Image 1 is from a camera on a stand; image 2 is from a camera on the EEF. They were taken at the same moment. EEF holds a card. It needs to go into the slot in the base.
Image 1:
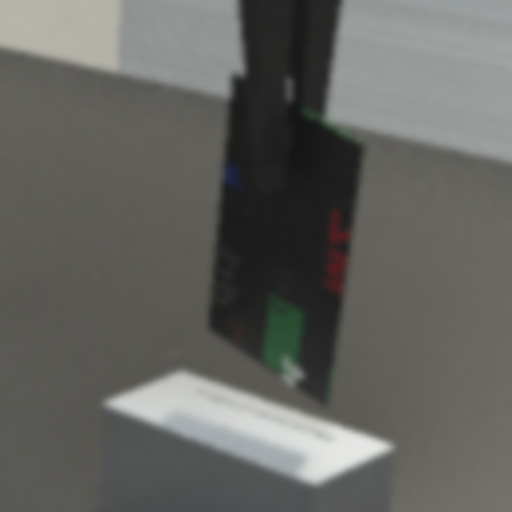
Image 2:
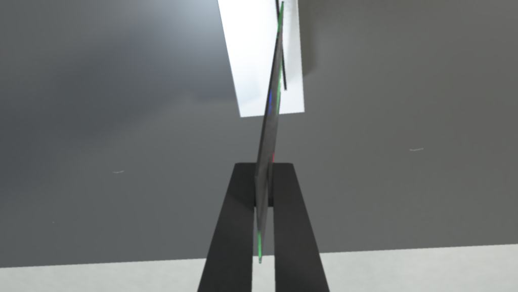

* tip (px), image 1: (266, 367)
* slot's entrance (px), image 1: (264, 415)
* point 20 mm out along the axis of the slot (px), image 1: (266, 354)
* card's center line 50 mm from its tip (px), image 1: (283, 221)
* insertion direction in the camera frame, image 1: [0.05, 0.87, 0.50]
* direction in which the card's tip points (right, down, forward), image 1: [0.03, 0.76, 0.65]
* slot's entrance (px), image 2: (280, 42)
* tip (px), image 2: (281, 56)
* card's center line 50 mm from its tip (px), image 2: (270, 139)
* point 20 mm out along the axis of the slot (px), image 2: (281, 61)
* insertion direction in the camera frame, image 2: [0.03, -0.64, 0.77]
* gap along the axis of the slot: 16 mm
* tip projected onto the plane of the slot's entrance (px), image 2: (280, 42)
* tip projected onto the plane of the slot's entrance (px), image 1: (264, 414)
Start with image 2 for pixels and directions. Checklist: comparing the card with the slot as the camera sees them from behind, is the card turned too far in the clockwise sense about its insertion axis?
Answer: Yes
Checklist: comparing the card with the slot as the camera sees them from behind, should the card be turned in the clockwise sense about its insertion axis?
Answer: No
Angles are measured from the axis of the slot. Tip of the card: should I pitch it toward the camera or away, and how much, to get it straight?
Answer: Away, 10°
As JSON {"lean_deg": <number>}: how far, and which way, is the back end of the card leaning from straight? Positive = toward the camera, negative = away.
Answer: {"lean_deg": -10}
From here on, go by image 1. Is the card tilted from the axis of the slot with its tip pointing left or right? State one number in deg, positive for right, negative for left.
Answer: -3
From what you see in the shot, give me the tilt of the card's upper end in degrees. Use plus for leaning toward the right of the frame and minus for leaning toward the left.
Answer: 3°
